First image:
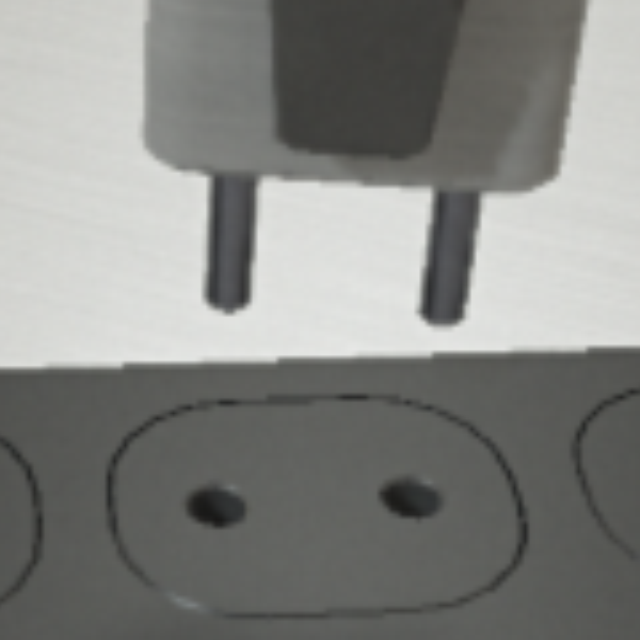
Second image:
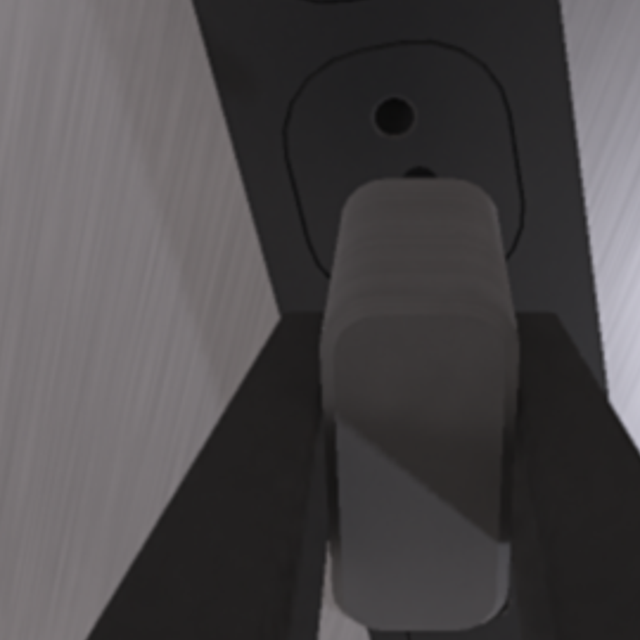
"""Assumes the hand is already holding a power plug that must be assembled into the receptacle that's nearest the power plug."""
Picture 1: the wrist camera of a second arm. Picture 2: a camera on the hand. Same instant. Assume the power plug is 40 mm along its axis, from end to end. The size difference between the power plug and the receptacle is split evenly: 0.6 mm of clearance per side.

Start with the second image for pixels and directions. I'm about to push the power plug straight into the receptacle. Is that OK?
Not yet. Swing the power plug's back end 4.5 deg to the right, pivoting on its leading end. Turn it 10.2 deg anticlockwise, as seen from its back end. Then guide it straight in.
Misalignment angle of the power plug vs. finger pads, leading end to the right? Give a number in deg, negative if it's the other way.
0.0
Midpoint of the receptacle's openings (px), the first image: (315, 500)
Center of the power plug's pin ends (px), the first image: (333, 311)
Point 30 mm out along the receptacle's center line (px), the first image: (344, 236)
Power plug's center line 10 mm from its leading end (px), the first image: (343, 209)
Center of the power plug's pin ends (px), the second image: (419, 253)
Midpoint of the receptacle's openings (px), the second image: (407, 179)
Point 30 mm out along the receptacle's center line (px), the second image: (424, 284)
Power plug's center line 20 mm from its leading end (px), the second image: (419, 347)
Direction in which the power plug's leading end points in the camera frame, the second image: [0.00, -0.39, 0.92]
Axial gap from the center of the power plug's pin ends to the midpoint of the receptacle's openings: 22 mm
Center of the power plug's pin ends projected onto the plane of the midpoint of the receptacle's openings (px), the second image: (407, 181)
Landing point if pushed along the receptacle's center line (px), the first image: (313, 500)
